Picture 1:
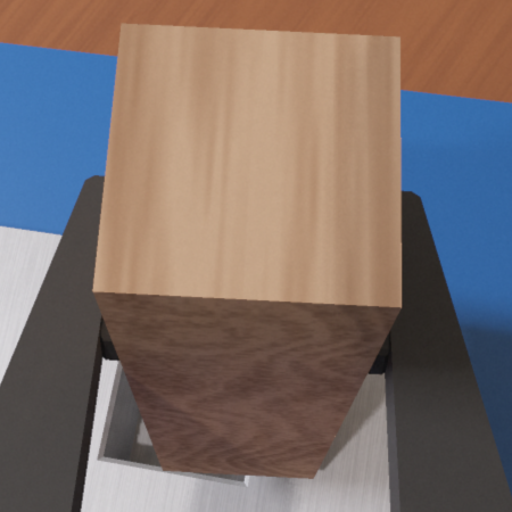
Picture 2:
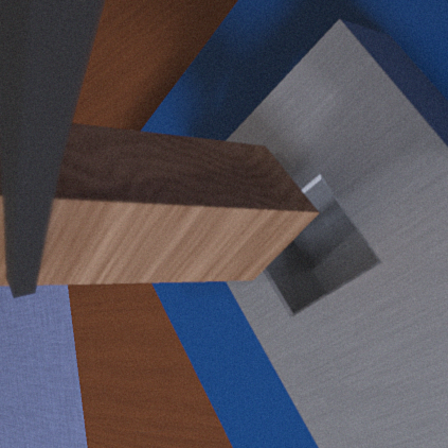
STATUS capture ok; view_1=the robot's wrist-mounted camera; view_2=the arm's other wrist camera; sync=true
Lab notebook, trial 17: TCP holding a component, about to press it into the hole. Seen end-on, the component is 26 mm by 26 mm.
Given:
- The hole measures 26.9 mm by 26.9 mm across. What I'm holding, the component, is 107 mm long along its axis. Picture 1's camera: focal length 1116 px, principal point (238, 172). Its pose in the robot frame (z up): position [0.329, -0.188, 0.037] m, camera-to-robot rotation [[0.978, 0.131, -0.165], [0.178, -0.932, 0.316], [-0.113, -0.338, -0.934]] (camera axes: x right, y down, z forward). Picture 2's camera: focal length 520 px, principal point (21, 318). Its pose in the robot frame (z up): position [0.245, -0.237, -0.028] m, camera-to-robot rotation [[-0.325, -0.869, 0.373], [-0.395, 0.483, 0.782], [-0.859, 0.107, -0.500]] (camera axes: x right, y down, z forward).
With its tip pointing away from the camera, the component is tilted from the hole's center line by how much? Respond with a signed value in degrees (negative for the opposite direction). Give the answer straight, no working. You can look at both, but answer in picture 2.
-7.0
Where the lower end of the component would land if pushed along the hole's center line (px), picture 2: (283, 214)

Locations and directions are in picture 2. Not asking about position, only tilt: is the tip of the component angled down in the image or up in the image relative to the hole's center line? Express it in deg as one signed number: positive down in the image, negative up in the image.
2.7

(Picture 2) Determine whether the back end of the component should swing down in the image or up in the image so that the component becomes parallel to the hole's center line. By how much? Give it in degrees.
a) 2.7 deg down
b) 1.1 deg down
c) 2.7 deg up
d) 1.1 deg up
a
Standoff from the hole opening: 11 mm
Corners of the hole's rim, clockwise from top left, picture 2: (246, 238), (319, 178), (377, 261), (291, 313)
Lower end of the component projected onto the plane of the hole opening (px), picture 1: (248, 408)
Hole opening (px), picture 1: (186, 396)
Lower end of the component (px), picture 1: (241, 399)

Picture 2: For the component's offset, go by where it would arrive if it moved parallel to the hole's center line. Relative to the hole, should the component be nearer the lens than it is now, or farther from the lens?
Nearer

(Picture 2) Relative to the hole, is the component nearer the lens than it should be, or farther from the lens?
Farther
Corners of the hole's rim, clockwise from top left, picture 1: (132, 315), (268, 337), (243, 481), (102, 456)
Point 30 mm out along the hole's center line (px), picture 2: (235, 253)
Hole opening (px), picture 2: (304, 249)
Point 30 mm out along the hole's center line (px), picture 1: (157, 368)
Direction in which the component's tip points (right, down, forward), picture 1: [-0.01, 0.39, 0.92]
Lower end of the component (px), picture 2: (259, 214)
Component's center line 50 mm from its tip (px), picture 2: (106, 207)

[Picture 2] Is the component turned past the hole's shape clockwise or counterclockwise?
counterclockwise

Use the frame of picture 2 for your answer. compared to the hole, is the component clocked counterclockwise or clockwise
counterclockwise
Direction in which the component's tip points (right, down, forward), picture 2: [0.92, -0.05, 0.40]

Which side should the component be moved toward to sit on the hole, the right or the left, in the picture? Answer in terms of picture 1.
left

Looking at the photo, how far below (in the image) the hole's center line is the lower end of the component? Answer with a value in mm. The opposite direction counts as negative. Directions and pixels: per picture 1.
2

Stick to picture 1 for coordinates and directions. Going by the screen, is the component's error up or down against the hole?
The error is down on the screen.
